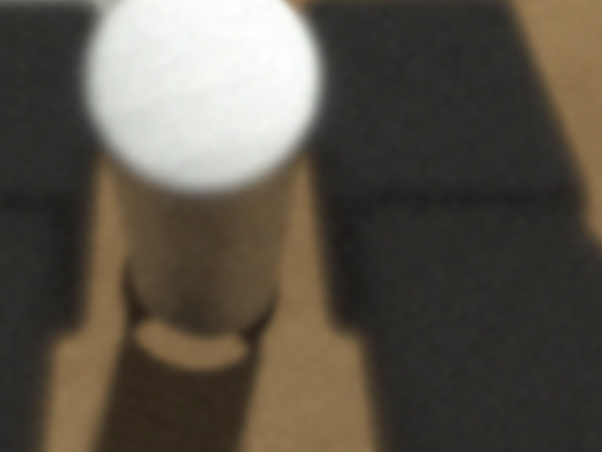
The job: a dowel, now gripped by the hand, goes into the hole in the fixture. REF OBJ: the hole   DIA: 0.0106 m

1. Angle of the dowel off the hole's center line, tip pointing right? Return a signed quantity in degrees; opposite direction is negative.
-1
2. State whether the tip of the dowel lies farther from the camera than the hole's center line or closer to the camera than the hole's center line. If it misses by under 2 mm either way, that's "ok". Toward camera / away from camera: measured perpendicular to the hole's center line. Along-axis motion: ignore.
ok
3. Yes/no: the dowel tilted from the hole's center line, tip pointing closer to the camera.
No
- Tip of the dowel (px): x=205, y=263
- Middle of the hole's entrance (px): x=199, y=286
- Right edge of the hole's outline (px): x=279, y=278
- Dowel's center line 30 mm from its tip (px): x=202, y=135
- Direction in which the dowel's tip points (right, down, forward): [0.05, 0.43, 0.90]
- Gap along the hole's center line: 7.5 mm
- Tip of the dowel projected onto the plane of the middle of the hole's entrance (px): x=208, y=298
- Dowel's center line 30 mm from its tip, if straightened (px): x=186, y=66
